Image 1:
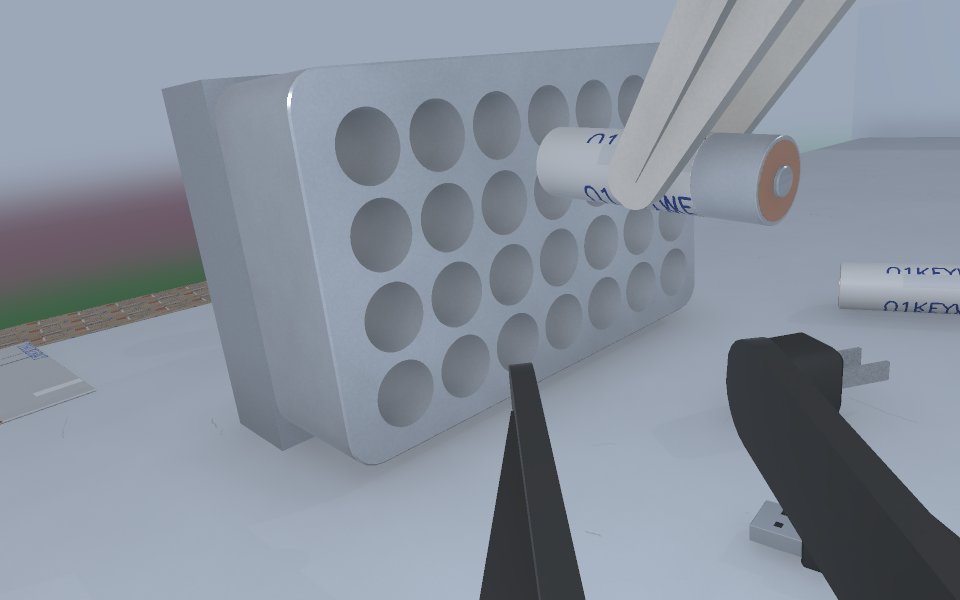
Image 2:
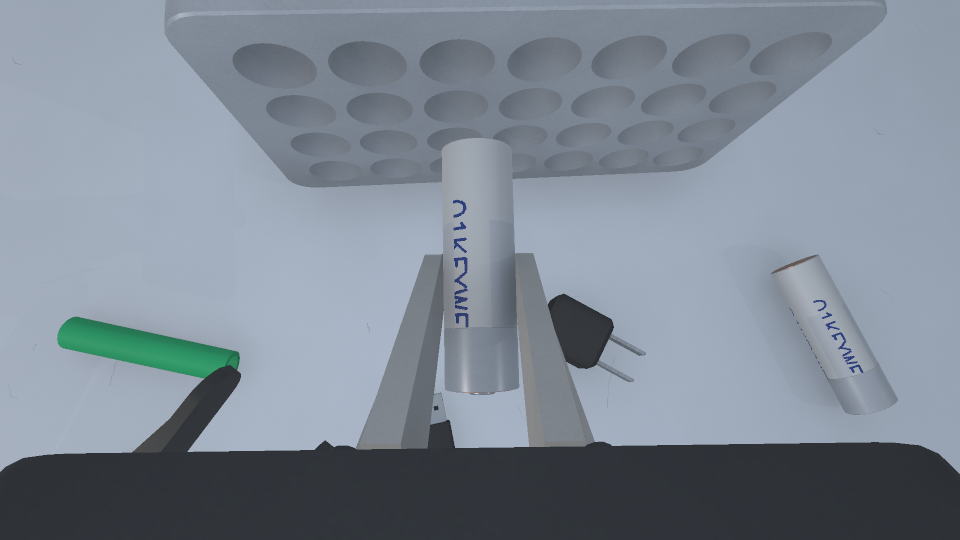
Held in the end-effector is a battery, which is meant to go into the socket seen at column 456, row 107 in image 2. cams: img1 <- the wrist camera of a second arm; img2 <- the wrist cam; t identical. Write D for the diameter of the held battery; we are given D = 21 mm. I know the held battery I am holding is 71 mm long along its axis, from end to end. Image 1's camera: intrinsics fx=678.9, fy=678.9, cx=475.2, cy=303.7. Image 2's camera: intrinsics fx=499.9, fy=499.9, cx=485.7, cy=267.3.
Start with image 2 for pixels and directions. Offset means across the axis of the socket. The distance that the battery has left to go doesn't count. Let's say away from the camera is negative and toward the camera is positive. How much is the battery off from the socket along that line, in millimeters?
+12.5 mm

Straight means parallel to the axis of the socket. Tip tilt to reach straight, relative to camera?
3° away from the camera.

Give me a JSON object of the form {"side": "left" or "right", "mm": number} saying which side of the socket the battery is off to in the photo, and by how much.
{"side": "right", "mm": 5.4}

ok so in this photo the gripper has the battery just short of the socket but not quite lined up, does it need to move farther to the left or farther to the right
farther to the left

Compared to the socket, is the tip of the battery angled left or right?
Right.

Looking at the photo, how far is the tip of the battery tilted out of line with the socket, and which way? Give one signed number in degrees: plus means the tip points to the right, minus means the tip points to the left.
3°
